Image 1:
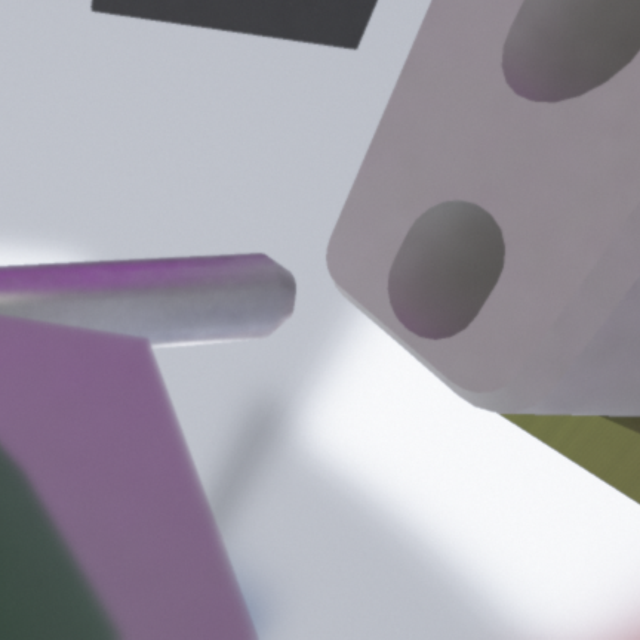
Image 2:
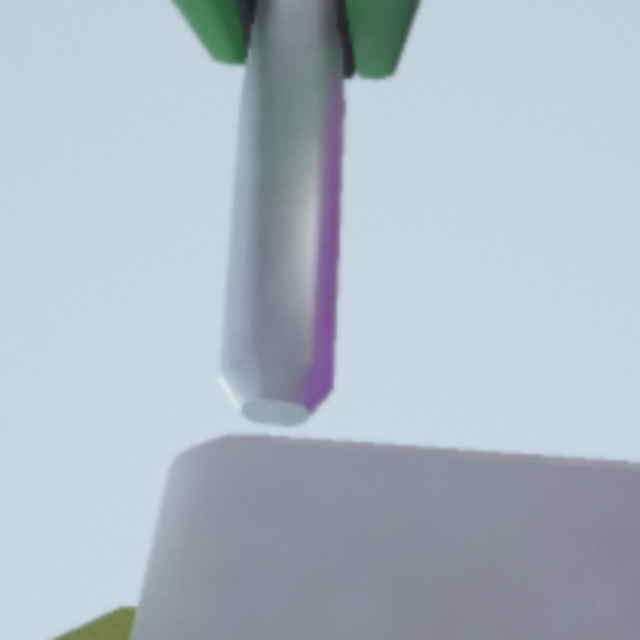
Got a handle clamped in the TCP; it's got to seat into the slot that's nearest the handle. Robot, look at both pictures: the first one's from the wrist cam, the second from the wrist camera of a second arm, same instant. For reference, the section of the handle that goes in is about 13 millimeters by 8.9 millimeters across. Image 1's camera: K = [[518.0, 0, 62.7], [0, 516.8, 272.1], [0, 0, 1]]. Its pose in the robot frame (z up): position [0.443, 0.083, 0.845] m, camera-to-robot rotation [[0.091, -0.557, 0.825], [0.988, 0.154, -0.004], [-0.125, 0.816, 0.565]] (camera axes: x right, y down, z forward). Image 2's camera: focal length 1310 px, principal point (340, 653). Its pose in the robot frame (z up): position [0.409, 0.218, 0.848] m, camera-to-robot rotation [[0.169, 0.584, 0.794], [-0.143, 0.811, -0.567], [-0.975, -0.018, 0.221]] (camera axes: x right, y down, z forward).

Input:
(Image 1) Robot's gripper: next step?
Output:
Tilt the handle's back end 7° up in the image, pivoting on its leading end. Roll it 14° clockwise, as seen from its back end. Move the handle 5.0 mm up in the image and 9.7 mm towards the camera. Then slide it straight in.

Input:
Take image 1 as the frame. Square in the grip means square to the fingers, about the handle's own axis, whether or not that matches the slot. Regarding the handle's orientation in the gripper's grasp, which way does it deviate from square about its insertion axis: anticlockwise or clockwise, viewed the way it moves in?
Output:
Anticlockwise

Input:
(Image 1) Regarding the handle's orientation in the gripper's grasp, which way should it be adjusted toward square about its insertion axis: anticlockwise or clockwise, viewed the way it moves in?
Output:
Clockwise
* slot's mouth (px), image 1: (439, 270)
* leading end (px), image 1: (284, 294)
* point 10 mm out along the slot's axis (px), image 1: (375, 265)
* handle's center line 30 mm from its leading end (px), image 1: (88, 307)
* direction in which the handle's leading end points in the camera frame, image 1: [0.98, -0.05, 0.19]
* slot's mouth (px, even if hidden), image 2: (326, 520)
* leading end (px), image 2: (274, 413)
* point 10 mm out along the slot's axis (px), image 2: (340, 437)
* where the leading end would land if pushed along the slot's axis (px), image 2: (250, 543)
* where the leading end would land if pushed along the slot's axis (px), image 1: (380, 300)
